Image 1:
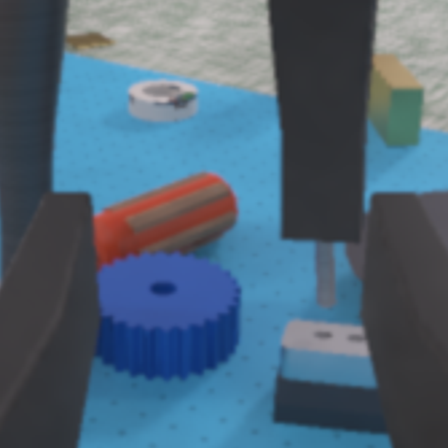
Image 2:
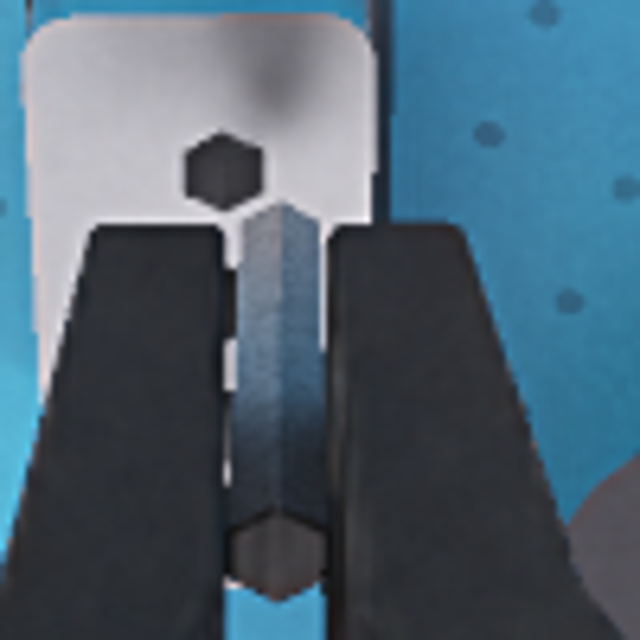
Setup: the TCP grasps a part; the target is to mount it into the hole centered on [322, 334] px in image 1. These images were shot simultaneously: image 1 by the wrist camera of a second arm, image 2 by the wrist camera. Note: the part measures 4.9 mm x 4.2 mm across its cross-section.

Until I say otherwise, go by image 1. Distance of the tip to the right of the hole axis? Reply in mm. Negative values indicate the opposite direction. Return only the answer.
0

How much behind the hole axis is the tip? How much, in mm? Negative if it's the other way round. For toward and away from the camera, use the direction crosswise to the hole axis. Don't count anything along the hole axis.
3

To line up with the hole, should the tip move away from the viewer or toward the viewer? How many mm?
toward, 3 mm

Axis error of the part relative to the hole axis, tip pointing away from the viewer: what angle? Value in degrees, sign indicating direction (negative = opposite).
1

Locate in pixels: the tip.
[326, 304]

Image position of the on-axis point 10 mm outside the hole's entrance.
[326, 298]

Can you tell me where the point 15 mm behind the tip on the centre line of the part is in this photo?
[324, 248]

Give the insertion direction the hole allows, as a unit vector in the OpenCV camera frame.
[-0.06, 0.98, 0.17]

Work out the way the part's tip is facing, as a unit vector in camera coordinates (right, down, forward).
[0.05, 0.98, 0.17]

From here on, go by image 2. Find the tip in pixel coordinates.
[280, 240]

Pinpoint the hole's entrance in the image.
[223, 172]

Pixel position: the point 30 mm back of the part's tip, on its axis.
[277, 538]

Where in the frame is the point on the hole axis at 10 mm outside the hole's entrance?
[223, 269]

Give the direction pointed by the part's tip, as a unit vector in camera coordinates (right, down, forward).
[-0.02, -0.34, 0.94]

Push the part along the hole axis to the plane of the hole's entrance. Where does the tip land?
[277, 172]

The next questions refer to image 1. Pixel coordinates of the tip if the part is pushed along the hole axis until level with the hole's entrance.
[324, 330]

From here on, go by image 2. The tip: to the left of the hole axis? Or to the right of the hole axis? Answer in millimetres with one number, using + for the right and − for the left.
3

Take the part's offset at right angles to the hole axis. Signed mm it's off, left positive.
-3 mm

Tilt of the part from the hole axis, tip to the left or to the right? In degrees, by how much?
right, 1°
